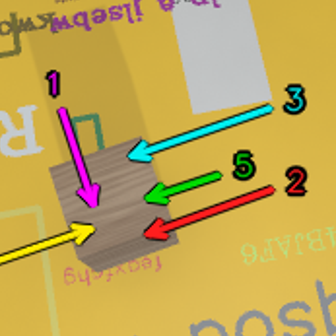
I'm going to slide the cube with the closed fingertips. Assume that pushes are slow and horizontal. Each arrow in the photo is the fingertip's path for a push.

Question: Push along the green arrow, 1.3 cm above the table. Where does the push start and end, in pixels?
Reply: From [218, 175] to [148, 198]

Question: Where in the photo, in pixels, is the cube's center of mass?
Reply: [118, 208]

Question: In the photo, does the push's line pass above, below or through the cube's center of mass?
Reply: Through it

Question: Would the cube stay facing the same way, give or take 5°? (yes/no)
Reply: yes
